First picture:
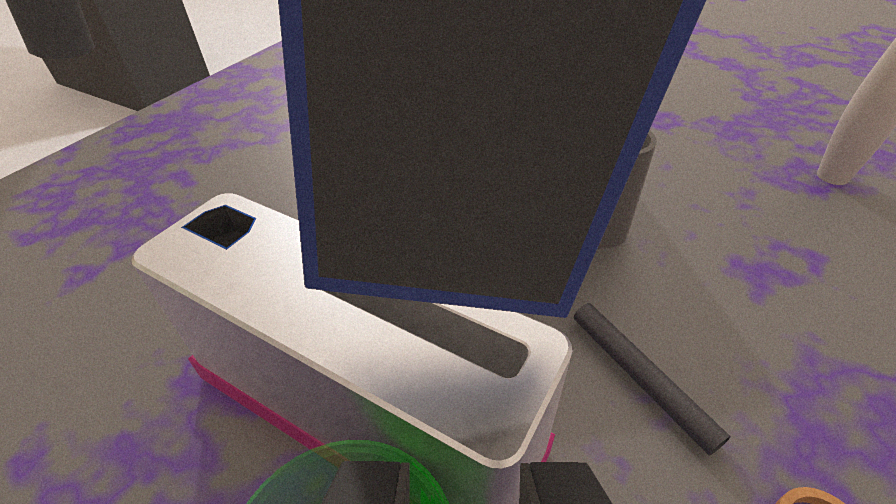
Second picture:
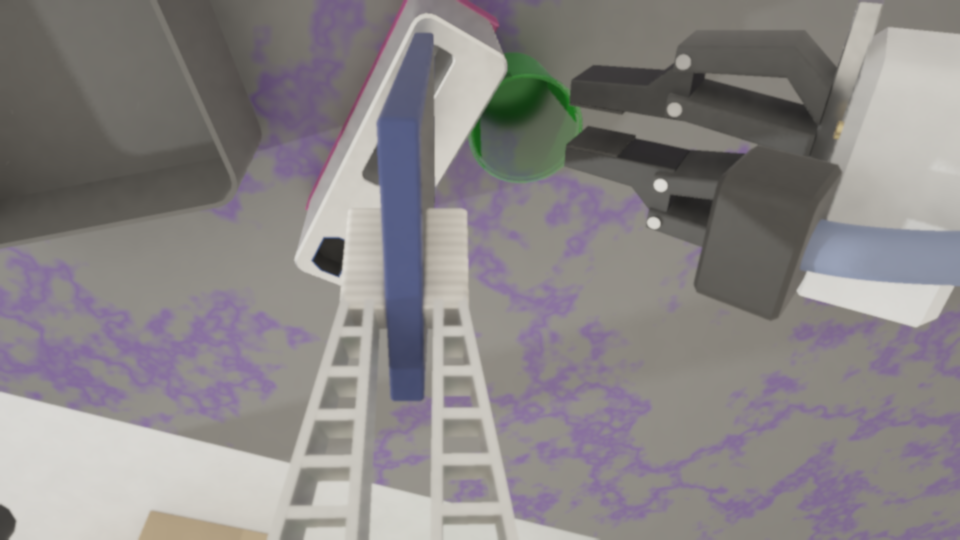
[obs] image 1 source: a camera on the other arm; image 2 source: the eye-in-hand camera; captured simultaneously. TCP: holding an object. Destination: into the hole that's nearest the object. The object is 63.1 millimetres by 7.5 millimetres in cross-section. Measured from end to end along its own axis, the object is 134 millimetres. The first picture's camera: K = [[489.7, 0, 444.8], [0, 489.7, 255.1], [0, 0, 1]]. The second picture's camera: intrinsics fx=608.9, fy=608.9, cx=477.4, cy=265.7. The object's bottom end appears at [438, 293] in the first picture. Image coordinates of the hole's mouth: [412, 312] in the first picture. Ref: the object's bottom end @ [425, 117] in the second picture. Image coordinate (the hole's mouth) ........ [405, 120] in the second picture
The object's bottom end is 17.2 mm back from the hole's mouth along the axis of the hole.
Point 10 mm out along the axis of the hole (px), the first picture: [410, 288]
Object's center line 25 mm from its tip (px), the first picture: [452, 211]
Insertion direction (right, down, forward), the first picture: [0.03, 0.72, 0.70]
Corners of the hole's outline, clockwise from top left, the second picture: [430, 42], [456, 56], [383, 188], [359, 177]
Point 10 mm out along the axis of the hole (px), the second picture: [405, 129]
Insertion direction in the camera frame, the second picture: [-0.09, -0.58, 0.81]
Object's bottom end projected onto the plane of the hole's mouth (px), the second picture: [424, 101]
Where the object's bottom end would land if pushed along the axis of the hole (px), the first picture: [440, 336]

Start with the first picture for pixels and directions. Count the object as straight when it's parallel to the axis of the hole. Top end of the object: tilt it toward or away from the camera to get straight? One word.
toward

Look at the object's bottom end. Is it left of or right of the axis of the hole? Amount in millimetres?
7 mm right

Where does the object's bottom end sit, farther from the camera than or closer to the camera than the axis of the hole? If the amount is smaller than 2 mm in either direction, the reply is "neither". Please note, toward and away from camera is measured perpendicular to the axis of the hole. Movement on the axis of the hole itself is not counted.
Closer

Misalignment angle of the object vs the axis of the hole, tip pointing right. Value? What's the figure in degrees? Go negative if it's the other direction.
-9

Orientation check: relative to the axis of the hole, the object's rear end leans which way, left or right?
Right

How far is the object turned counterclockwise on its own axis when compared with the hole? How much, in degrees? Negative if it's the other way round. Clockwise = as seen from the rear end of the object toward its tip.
29

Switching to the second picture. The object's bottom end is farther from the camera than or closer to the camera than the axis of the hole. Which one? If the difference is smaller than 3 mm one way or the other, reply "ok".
Closer

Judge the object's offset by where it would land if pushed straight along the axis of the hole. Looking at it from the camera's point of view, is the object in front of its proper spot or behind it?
front
